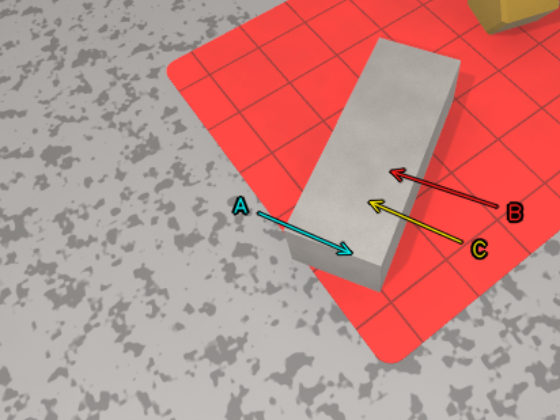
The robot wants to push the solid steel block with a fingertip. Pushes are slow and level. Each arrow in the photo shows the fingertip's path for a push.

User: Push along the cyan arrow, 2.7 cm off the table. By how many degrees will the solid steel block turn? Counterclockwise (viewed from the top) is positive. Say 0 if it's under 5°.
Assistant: 35
